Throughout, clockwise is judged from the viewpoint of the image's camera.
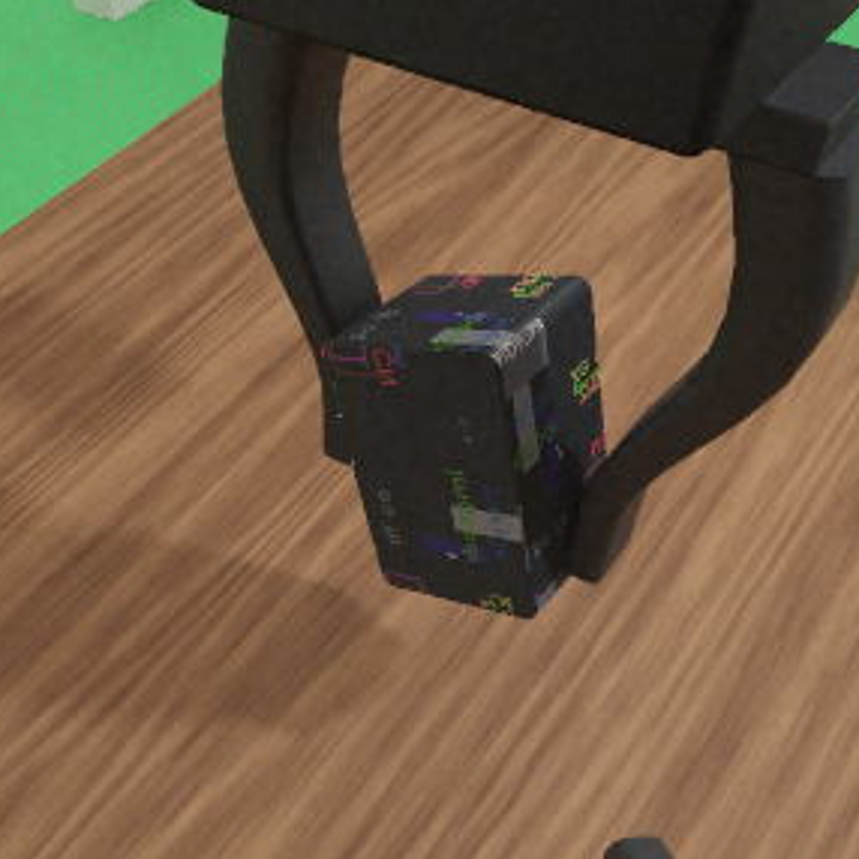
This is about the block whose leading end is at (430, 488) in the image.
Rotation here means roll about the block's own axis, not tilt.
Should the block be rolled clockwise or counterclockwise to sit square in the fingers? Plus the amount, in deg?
Clockwise, 20°

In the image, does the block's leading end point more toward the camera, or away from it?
Toward
